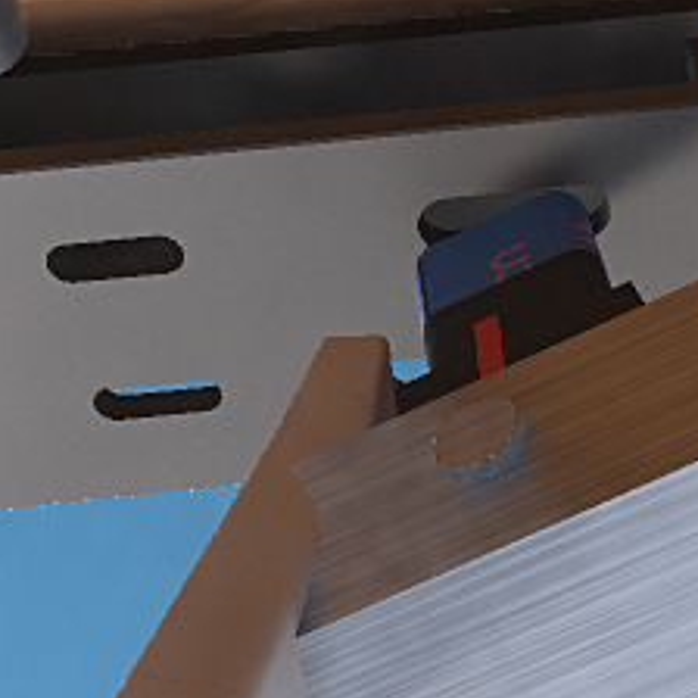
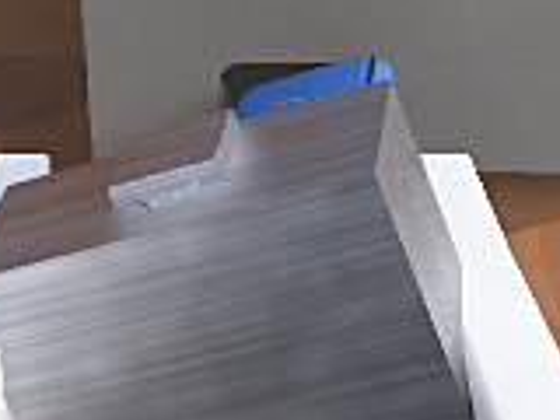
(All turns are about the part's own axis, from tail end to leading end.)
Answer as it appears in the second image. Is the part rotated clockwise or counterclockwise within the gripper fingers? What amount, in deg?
21.3° counterclockwise
